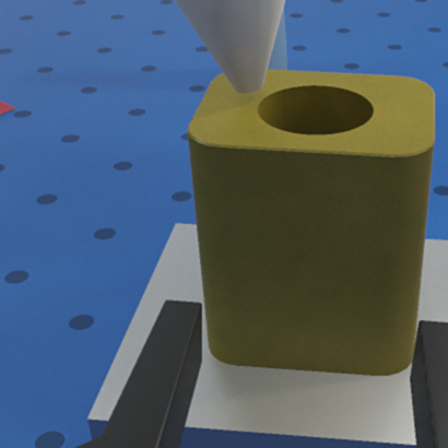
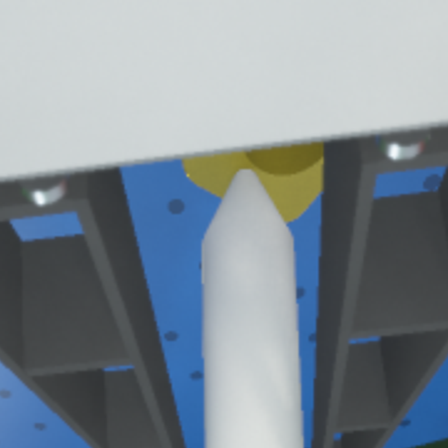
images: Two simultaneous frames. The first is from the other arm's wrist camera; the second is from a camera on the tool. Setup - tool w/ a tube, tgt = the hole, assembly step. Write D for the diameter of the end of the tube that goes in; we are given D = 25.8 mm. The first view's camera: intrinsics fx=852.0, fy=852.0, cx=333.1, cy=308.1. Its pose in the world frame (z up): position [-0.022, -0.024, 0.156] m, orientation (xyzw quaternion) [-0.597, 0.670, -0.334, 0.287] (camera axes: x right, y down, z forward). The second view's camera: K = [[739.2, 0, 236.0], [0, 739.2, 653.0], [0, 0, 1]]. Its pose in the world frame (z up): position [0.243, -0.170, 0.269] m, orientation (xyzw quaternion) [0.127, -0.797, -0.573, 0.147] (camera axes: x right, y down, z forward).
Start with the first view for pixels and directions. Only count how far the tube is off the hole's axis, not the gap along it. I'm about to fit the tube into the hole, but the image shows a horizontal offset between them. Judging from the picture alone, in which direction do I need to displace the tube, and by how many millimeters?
Right, 15.1 mm.
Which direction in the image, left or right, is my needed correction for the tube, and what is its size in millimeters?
Right, 15.1 mm
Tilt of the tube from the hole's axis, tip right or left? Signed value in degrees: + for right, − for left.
7
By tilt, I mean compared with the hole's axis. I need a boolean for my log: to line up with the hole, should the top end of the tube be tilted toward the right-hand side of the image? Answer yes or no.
yes
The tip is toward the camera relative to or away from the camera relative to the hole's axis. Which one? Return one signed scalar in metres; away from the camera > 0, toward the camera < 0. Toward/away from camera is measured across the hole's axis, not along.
0.0061
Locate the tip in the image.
(248, 87)
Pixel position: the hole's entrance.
(315, 108)
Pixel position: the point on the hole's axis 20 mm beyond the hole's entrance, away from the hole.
(315, 20)
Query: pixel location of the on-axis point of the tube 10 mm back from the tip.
(241, 44)
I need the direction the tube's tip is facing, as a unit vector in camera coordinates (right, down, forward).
[0.10, 0.79, 0.60]
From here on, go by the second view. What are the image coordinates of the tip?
(245, 178)
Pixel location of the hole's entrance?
(288, 131)
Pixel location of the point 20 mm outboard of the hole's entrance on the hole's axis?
(296, 186)
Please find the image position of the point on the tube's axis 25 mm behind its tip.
(247, 253)
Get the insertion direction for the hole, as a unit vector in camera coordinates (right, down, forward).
[-0.09, -0.95, 0.30]
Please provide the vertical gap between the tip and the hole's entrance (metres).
0.0026
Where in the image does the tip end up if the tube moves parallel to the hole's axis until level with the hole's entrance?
(244, 171)
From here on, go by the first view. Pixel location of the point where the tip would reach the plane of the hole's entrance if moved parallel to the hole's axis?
(249, 98)
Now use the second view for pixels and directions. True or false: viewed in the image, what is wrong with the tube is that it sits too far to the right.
False
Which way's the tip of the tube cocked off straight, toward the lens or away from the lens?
Toward
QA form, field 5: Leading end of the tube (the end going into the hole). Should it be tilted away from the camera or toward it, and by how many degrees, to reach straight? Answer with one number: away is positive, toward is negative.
5°
